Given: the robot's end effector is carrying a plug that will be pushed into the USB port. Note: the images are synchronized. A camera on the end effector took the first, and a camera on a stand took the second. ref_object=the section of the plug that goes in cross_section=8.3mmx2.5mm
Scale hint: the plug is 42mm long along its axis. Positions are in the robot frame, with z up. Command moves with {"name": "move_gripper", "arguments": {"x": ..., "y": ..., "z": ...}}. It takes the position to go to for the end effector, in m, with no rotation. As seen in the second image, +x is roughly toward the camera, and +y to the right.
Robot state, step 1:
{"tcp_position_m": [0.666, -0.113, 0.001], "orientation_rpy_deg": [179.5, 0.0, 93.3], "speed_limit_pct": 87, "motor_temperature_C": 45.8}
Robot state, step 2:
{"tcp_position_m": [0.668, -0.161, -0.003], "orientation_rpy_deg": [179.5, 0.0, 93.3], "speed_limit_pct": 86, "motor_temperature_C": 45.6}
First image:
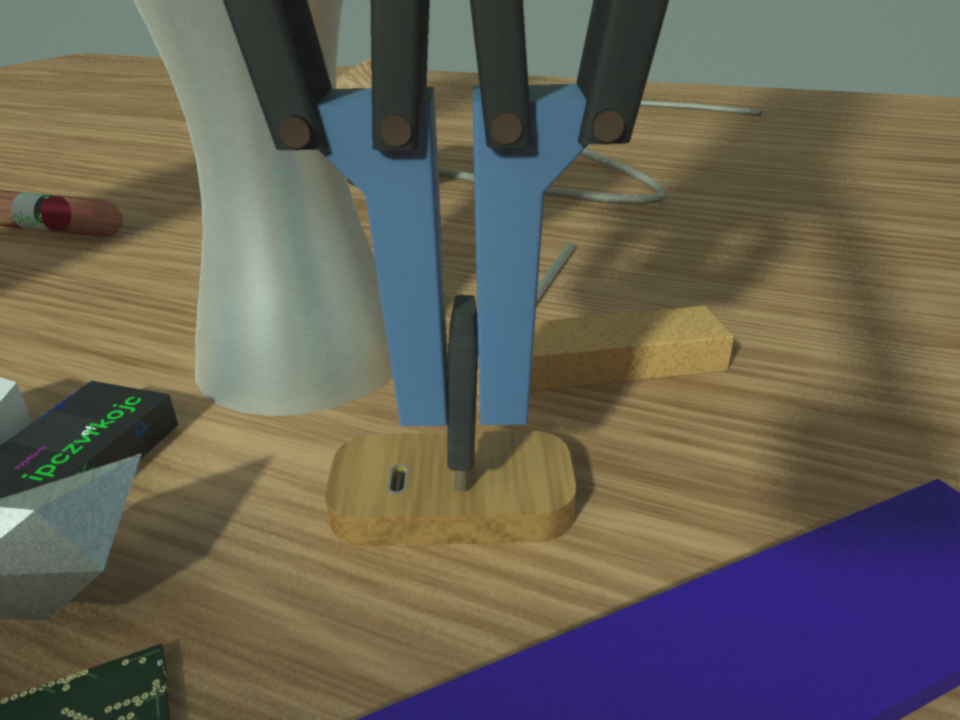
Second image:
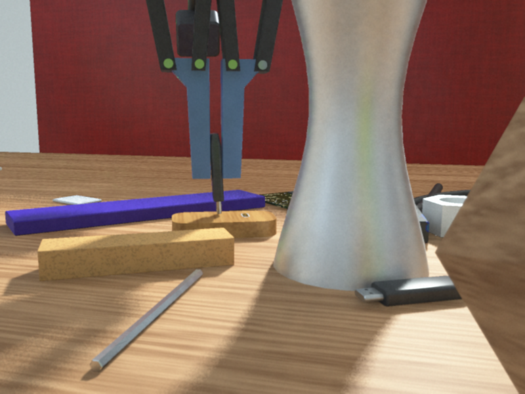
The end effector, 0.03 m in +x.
{"name": "move_gripper", "arguments": {"x": 0.698, "y": -0.161, "z": -0.003}}
